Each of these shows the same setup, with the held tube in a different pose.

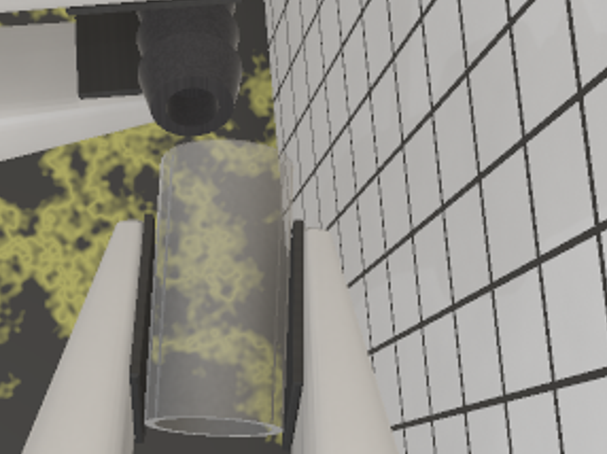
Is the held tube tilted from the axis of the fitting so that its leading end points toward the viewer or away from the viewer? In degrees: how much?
Toward, 20.0°

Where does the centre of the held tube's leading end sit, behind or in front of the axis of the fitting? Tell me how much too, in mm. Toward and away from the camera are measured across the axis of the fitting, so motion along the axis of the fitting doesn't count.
Behind, 2.1 mm

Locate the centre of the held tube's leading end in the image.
(227, 163)

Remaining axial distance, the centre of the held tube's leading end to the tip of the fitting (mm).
7.6 mm

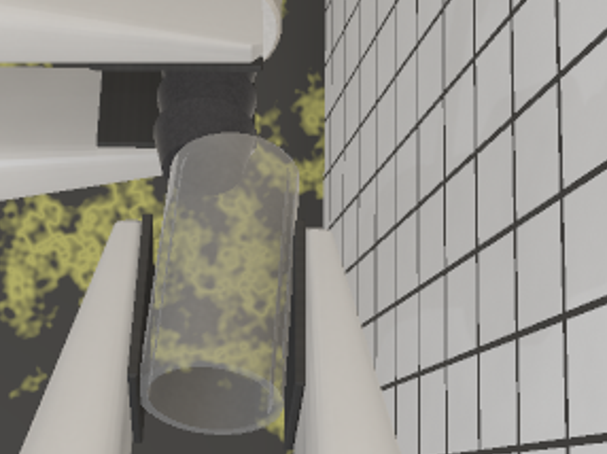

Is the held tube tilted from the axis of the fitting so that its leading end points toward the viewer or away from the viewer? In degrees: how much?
Away, 0.1°

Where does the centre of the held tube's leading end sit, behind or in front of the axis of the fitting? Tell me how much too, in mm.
In front, 1.1 mm

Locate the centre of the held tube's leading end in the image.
(234, 175)

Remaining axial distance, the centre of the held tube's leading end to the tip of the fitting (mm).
1.7 mm

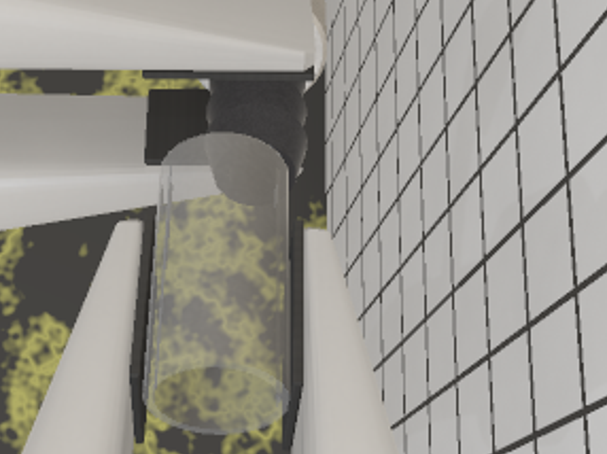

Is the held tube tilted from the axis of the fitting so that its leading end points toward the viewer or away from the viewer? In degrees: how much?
Toward, 7.5°

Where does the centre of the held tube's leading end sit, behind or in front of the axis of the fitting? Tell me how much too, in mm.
In front, 0.9 mm

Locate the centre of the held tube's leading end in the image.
(224, 175)

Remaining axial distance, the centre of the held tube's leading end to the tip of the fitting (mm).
1.2 mm

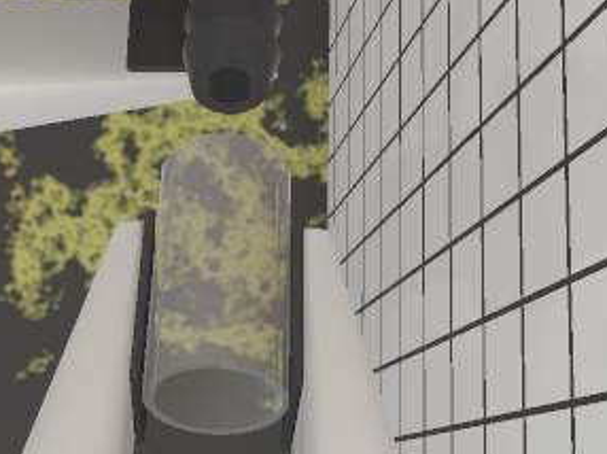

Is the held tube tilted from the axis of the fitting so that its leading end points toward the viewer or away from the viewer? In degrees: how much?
0.0°

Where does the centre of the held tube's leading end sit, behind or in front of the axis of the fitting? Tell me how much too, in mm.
0.0 mm

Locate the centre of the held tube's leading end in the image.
(225, 175)

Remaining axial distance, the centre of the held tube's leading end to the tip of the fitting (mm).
15.2 mm
